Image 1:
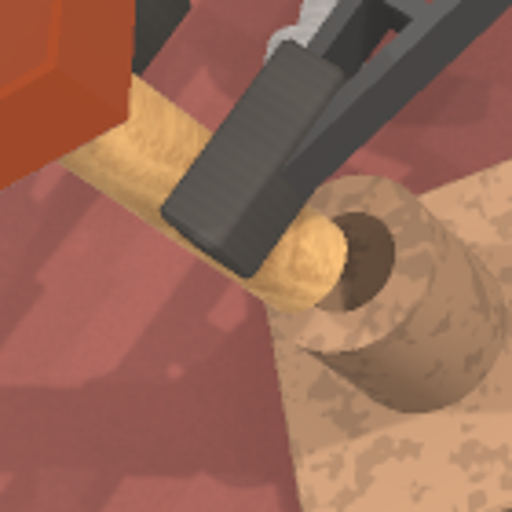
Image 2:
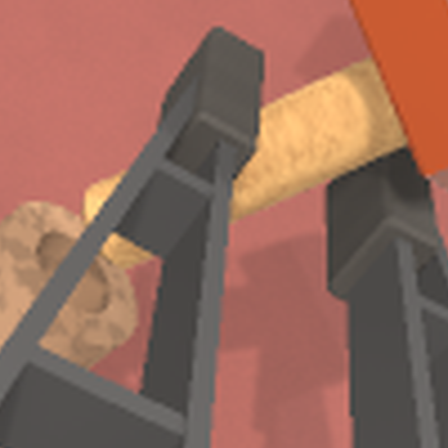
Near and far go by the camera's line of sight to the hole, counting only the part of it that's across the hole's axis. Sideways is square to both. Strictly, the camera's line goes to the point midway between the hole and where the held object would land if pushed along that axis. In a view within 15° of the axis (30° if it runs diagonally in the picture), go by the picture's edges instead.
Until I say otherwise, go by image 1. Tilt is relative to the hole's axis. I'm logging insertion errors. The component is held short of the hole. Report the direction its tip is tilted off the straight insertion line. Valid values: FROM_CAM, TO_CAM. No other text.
TO_CAM
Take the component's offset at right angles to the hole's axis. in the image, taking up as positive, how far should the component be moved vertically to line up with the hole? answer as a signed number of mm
+2.6 mm
